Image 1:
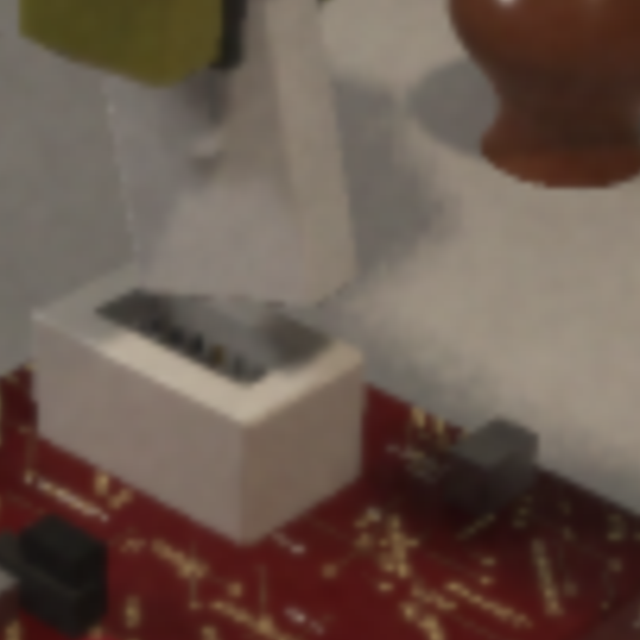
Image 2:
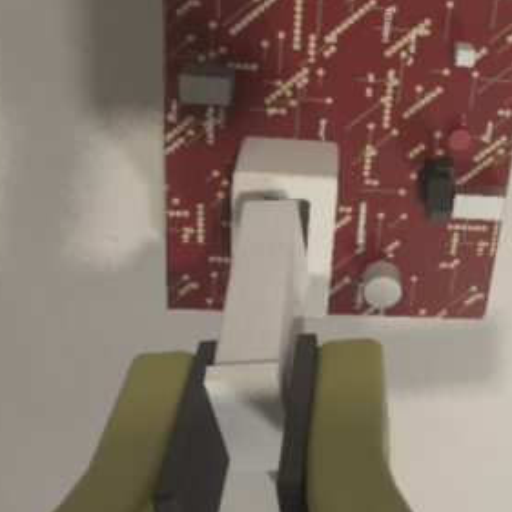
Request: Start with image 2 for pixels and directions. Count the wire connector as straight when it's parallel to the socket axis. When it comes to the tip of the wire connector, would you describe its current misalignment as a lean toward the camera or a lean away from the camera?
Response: Toward
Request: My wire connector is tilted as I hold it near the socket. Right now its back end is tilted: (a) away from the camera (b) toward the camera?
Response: a
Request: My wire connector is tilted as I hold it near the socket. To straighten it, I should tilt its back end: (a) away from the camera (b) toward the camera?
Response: b
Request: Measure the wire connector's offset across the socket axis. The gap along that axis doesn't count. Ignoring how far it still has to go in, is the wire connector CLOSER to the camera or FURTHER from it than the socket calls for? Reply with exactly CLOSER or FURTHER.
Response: CLOSER
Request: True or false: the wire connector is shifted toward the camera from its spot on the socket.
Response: True
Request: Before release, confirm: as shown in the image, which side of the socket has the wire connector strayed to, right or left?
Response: Left
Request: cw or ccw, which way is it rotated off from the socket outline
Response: ccw
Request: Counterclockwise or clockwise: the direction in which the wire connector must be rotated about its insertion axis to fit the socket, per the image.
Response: clockwise
